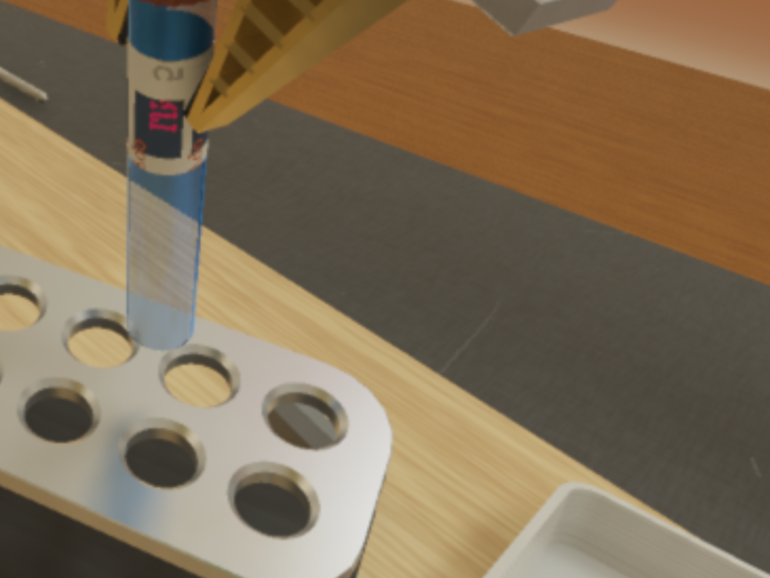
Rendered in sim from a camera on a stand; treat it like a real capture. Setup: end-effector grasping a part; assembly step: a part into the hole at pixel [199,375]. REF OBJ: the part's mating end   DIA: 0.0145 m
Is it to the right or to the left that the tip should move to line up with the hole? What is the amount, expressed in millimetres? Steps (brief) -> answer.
Tip at (160, 326), hole at (199, 375)
Gap along the axis ≈ 19.5 mm
Pushed straight in, it lands at (151, 385)
Its miss has a component of 45.7 px to the left
Scale that way ≈ 4.53 px/mm
Offset = 45.7 / 4.53 = 10.1 mm
Final answer: Right, 10.1 mm
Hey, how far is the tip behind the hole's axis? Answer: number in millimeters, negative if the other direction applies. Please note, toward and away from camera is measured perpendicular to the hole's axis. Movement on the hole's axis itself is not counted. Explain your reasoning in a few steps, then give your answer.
Tip at (160, 326), hole at (199, 375)
Gap along the axis ≈ 19.5 mm
Pushed straight in, it lands at (151, 385)
Its miss has a component of 19.8 px toward the viewer
Scale that way ≈ 3.38 px/mm
Offset = 19.8 / 3.38 = 5.9 mm
Final answer: -5.9
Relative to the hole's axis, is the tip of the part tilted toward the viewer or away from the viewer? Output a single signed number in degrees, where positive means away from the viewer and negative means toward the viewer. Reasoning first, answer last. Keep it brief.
Tip at (160, 326)
50 mm back along its center line: (166, 156)
If it were straight, that would be at (187, 146)
The difference has a component of 12.6 px toward the viewer
At about 3.31 px/mm, that's 12.6 / 3.31 = 3.8 mm
Its tail end leans asin(3.8 / 50) = 4° that way, so its tip points away from the viewer
Final answer: 4
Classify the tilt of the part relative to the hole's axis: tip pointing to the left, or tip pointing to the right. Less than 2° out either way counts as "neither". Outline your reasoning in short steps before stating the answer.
Tip at (160, 326)
50 mm back along its center line: (166, 156)
If it were straight, that would be at (187, 146)
The difference has a component of 18.4 px to the left
At about 5.44 px/mm, that's 18.4 / 5.44 = 3.4 mm
Its tail end leans asin(3.4 / 50) = 4° that way, so its tip points to the right
Final answer: Right
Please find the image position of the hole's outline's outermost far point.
(203, 350)
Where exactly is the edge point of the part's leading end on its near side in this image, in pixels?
(155, 350)
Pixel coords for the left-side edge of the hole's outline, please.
(165, 368)
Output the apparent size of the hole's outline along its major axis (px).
70 px
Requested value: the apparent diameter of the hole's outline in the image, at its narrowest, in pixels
51 px
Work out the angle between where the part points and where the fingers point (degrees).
21°
